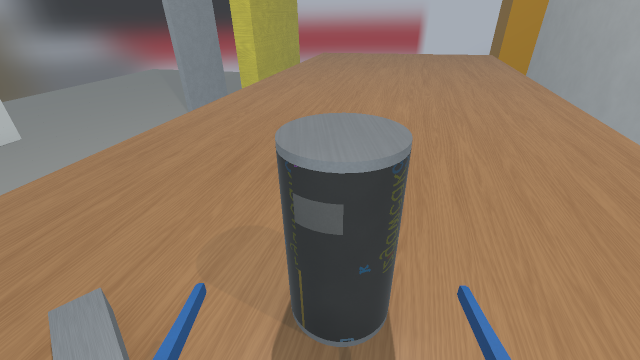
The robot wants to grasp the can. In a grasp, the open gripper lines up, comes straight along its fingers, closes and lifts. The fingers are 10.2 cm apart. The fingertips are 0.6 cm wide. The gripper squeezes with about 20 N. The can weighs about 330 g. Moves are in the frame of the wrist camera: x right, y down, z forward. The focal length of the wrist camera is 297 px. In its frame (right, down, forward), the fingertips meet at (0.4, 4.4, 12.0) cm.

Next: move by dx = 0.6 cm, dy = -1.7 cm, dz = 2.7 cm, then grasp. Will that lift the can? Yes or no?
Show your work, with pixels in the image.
Open fingertips: (238, 234) and (446, 234)
Their height above the table: 7.8 cm
Way in: clear.
The fingers overlap it by 0.9 cm from their tips.
They meet a corner or a slope.
That's too steep for friction to hold.
Answer: No

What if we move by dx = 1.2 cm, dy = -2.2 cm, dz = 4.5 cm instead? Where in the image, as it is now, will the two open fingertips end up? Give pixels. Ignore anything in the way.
(257, 219) and (441, 219)

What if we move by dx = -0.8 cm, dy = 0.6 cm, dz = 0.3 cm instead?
(189, 299) and (434, 301)

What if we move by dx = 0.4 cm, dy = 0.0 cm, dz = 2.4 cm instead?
(232, 269) and (444, 271)

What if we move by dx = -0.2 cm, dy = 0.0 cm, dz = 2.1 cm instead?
(218, 271) and (433, 273)

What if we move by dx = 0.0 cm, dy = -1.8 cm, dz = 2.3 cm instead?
(223, 233) and (435, 234)

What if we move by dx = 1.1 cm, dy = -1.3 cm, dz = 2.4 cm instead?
(246, 242) and (457, 243)

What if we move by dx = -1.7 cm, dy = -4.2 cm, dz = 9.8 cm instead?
(233, 182) and (371, 182)
